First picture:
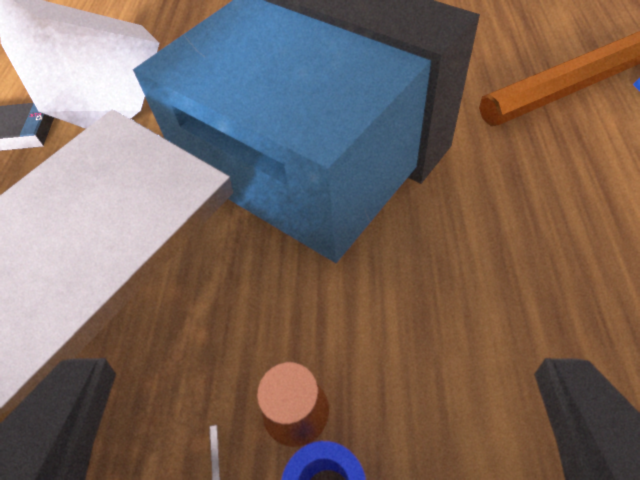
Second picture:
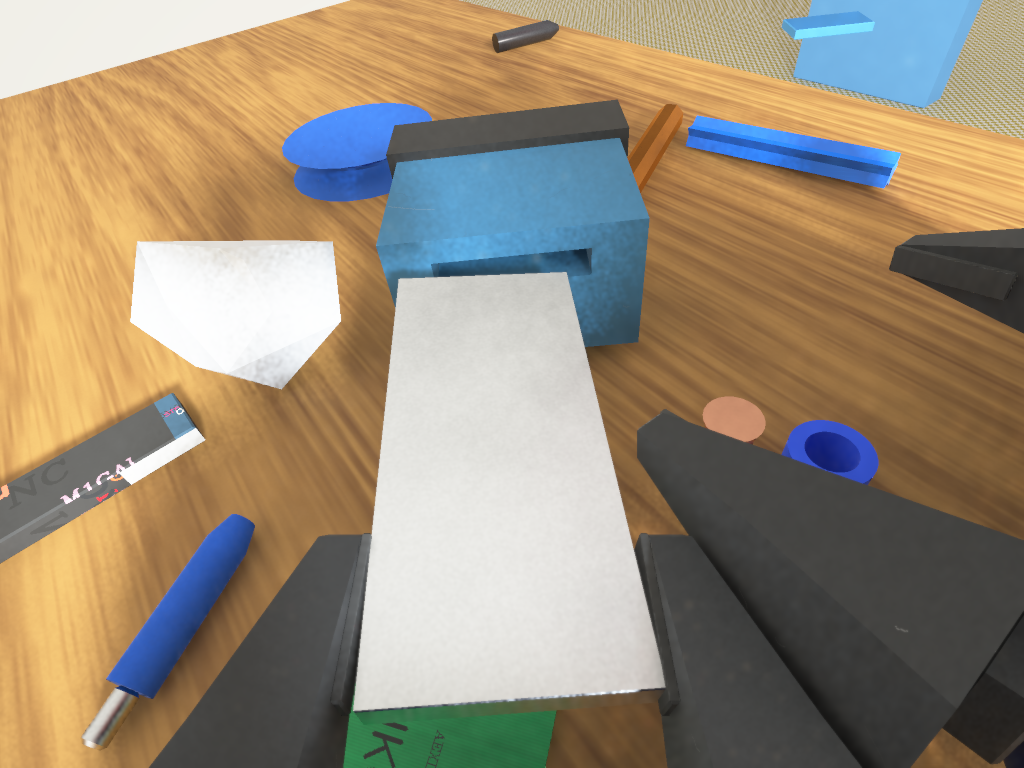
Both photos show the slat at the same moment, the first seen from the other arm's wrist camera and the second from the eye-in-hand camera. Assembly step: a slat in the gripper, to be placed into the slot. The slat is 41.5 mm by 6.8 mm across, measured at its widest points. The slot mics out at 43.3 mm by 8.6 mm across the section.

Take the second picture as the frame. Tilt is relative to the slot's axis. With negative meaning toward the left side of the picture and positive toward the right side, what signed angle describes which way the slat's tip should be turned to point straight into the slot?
+2.8°

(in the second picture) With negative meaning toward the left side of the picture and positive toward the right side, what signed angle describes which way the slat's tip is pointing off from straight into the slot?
-2.8°

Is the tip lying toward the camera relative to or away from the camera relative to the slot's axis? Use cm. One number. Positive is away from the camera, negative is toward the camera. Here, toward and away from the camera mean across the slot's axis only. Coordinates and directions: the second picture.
-0.4

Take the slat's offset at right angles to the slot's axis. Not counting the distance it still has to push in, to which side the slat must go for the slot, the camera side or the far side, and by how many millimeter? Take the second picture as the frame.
To the far side, 4 mm.

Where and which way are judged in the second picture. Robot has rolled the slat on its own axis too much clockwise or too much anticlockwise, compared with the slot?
clockwise
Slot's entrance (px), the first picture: (227, 144)
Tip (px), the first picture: (171, 149)
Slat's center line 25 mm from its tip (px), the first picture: (100, 213)
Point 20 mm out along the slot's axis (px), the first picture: (175, 189)
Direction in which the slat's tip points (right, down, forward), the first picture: [0.55, -0.70, 0.44]
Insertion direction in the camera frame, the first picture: [0.60, -0.68, 0.43]
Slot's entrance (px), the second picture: (512, 269)
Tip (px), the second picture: (483, 286)
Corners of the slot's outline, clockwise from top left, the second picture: (430, 263), (591, 247), (591, 274), (436, 289)
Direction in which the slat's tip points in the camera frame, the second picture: [-0.07, -0.72, 0.69]
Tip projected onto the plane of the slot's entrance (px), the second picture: (483, 257)
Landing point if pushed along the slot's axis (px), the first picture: (205, 122)
